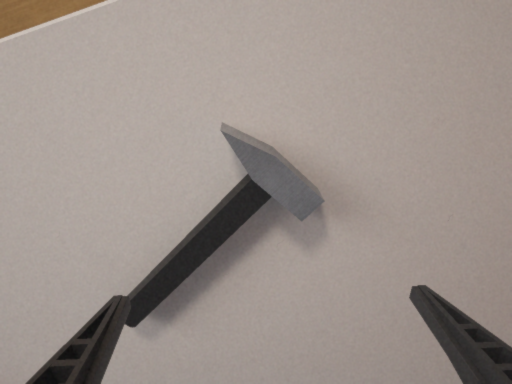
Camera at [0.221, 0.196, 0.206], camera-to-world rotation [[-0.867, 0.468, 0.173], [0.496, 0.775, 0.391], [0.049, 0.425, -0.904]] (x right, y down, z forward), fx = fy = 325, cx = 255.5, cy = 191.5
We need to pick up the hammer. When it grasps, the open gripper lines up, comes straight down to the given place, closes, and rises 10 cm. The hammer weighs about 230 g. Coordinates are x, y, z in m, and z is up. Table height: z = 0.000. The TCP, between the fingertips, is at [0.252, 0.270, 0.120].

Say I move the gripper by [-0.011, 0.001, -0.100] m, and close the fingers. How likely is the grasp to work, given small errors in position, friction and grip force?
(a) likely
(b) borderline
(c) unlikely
b
